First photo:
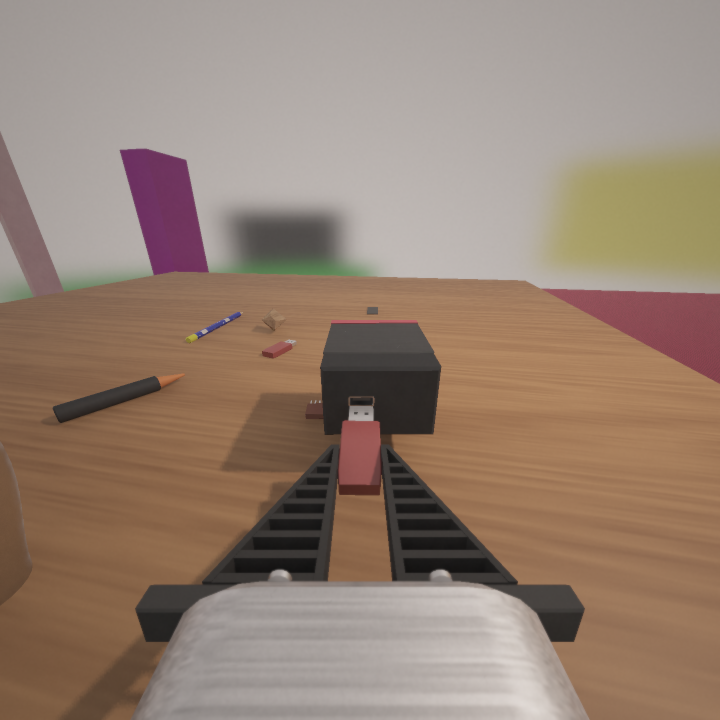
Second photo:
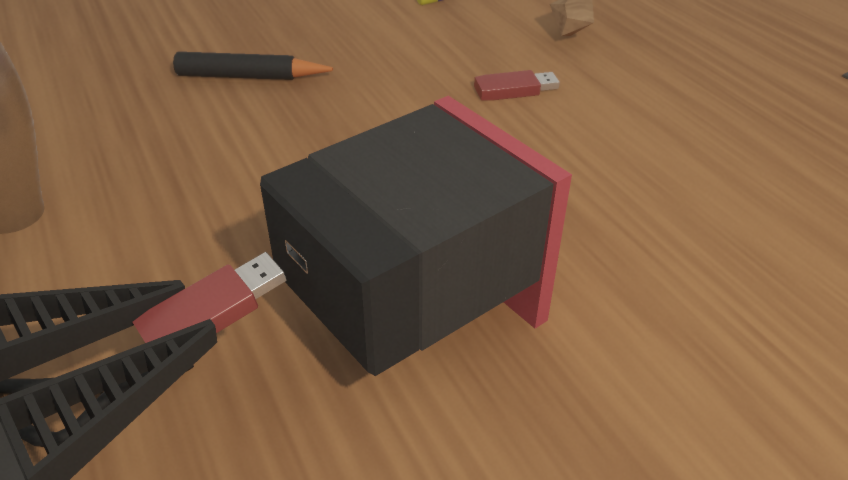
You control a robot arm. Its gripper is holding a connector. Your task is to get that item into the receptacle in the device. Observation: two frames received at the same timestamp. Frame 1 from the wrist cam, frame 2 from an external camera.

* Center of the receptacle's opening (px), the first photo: [361, 401]
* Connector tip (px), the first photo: [361, 409]
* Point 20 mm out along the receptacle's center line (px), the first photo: [361, 424]
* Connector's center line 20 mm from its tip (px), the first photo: [360, 438]
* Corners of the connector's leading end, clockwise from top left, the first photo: [349, 405], [373, 405], [373, 412], [349, 412]
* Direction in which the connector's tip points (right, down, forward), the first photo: [0.02, -0.53, 0.85]
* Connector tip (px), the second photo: [276, 265]
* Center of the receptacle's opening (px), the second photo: [296, 256]
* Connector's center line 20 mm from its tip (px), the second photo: [221, 298]
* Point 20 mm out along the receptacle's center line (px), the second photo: [241, 282]
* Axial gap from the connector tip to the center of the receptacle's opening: 7.4 mm
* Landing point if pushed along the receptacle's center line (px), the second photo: [296, 256]
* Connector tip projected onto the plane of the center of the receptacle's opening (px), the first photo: [361, 401]

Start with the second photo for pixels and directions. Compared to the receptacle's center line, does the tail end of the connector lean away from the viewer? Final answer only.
Yes

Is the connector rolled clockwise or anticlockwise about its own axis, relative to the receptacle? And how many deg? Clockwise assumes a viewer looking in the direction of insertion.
0.2° clockwise

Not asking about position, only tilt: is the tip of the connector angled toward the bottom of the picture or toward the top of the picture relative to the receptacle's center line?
Up

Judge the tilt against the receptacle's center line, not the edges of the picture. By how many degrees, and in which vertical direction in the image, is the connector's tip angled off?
5.0° up

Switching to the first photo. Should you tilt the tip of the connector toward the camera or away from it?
away

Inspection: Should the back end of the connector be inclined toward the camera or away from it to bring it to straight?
The back end should be inclined 8.3° toward the camera.
